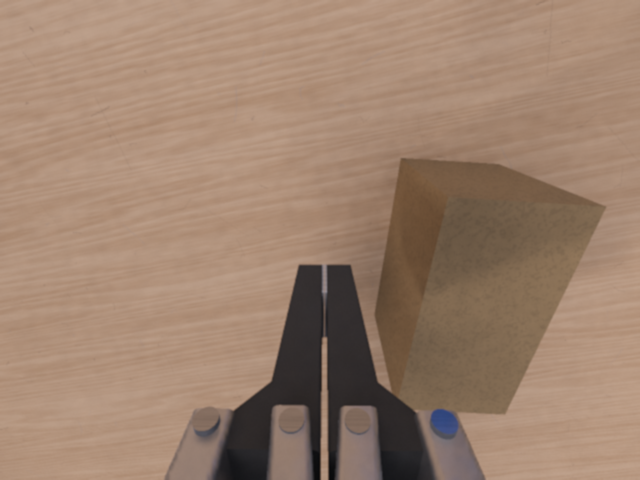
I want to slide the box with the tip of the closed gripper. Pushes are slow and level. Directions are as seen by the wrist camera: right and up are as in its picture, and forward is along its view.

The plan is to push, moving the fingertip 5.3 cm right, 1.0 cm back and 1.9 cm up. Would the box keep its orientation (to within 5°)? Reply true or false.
false
